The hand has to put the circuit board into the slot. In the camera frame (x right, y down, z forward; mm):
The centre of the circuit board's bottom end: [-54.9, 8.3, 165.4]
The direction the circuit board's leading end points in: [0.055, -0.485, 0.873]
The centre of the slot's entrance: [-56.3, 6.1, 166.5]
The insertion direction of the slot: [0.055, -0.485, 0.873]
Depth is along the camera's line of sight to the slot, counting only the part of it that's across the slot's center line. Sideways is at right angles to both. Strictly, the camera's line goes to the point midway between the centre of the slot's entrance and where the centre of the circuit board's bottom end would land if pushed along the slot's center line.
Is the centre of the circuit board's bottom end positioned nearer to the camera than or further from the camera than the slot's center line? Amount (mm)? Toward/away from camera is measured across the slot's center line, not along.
0 mm

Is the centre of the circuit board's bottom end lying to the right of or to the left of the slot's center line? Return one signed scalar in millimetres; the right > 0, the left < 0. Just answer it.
2

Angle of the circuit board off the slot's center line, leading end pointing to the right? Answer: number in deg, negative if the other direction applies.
0.0
